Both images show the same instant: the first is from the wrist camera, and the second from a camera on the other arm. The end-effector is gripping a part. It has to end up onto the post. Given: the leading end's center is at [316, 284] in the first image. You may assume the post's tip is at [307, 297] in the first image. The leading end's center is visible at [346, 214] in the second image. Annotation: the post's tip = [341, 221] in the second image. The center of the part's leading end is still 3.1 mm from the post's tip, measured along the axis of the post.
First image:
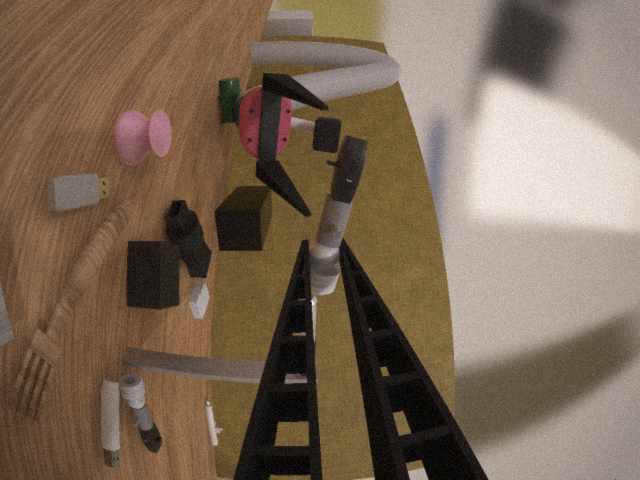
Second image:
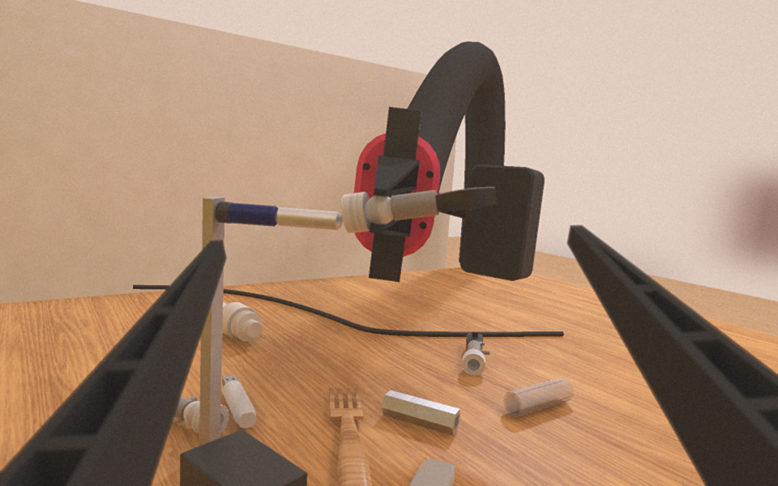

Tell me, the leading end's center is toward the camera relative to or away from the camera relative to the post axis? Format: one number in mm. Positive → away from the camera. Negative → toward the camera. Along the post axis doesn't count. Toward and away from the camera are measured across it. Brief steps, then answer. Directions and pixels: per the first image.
The first image: leading end at [316, 284], post at [307, 297]
The second image: leading end at [346, 214], post at [341, 221]
Let g be the gap along the axis, d the offset away from the first image's camera, and s the offset to the right in the first image
s ≈ 3.6 mm
In the first image it looks 5.9 mm out along the axis: 0.76 g + 0.65 d - 0.01 s = 5.9
In the second image it looks 2.1 mm out along the axis: 0.98 g - 0.18 d - 0.01 s = 2.1
Solving: g = 3.2 mm, d = 5.4 mm
So: +5.4
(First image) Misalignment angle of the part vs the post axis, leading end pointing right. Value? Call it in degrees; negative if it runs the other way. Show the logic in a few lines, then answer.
Leading end at [316, 284]
50 mm back along its center line: [346, 174]
If it were straight, that would be at [320, 172]
The difference has a component of 26.7 px right
At about 2.69 px/mm, that's 26.7 / 2.69 = 9.9 mm
Its tail end leans asin(9.9 / 50) = 11° that way, so its leading end points left
So: -11
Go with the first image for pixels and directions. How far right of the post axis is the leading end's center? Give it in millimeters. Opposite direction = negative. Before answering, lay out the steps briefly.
Leading end at [316, 284], post at [307, 297]
Gap along the axis ≈ 3.1 mm
Pushed straight on, it lands at [315, 289]
Its miss has a component of 8.2 px right
Scale that way ≈ 2.25 px/mm
Offset = 8.2 / 2.25 = 3.6 mm
So: +3.6
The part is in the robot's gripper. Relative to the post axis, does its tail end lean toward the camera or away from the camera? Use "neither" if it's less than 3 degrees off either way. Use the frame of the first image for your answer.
away
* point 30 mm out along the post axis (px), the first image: [308, 236]
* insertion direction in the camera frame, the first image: [-0.04, 0.87, 0.49]
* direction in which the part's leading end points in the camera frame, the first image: [-0.23, 0.89, 0.39]
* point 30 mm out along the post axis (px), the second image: [407, 226]
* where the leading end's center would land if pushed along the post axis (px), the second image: [339, 213]
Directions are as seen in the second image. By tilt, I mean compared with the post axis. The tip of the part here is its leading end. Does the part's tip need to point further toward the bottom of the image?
No
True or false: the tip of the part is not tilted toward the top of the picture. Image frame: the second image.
True
